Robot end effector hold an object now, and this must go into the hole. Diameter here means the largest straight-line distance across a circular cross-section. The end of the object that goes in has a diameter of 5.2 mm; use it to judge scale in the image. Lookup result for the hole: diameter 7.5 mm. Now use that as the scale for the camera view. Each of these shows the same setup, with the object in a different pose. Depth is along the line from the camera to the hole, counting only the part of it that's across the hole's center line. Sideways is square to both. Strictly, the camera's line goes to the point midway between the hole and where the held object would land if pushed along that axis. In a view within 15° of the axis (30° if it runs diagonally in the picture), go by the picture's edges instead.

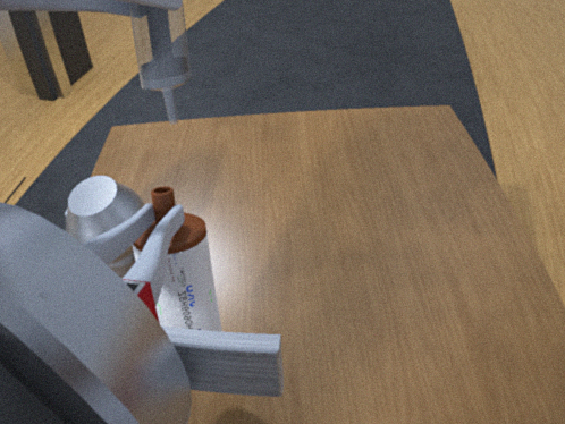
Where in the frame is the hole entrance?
(162,190)

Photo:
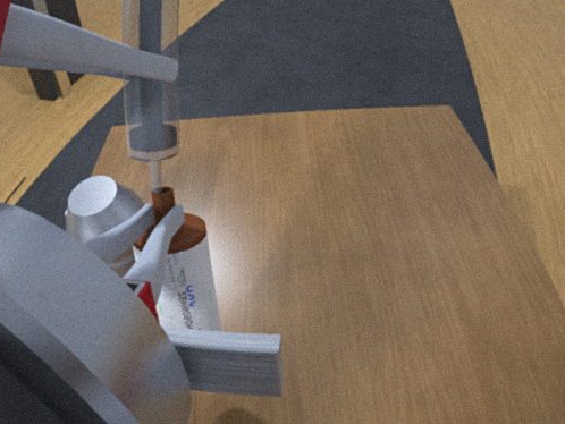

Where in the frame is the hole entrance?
(162,190)

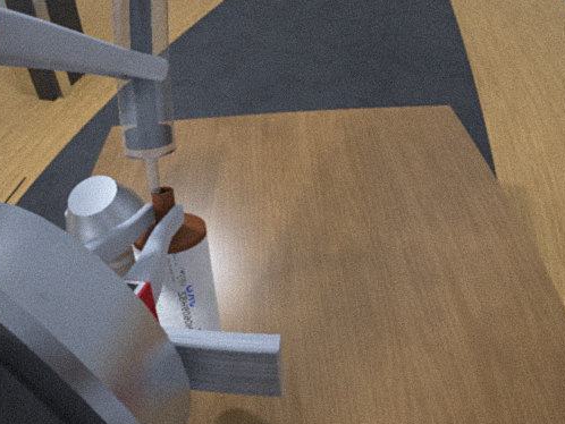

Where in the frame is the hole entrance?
(162,190)

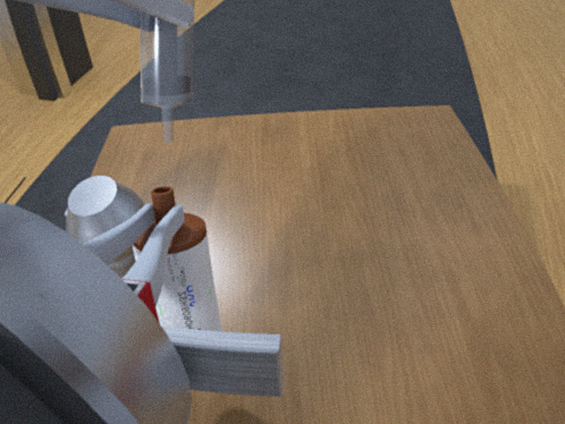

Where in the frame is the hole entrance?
(162,190)

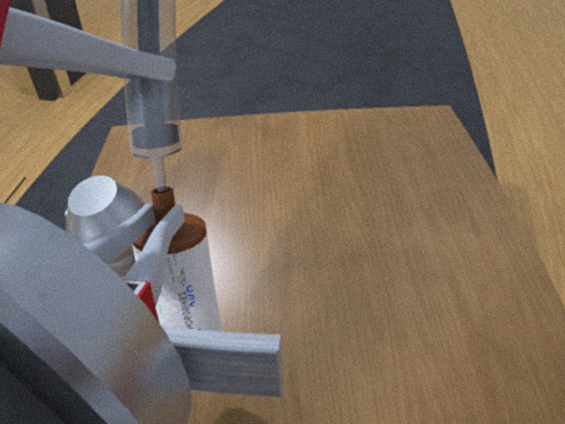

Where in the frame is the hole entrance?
(162,190)

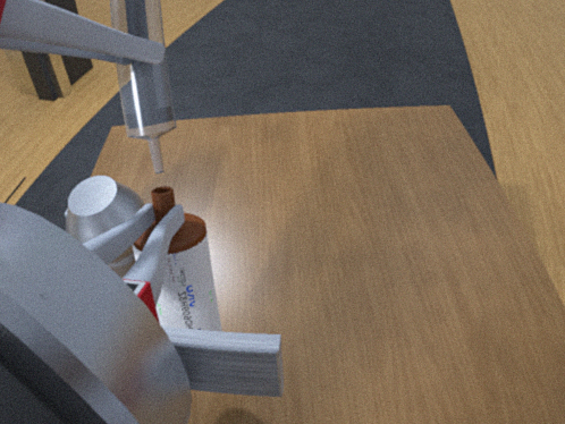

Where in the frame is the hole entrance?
(162,190)

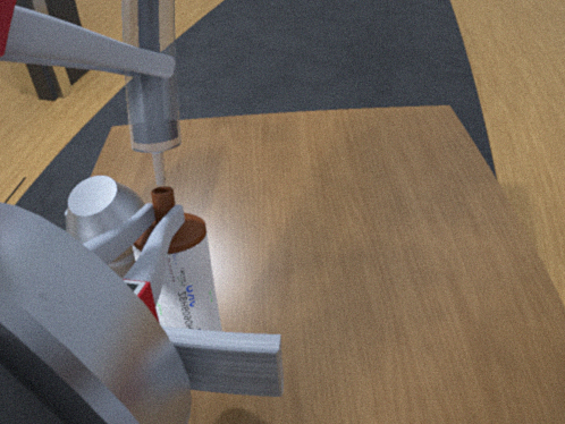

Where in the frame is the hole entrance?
(162,190)

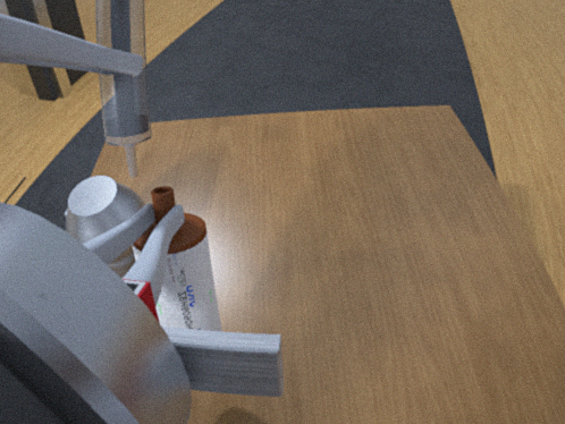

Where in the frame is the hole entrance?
(162,190)
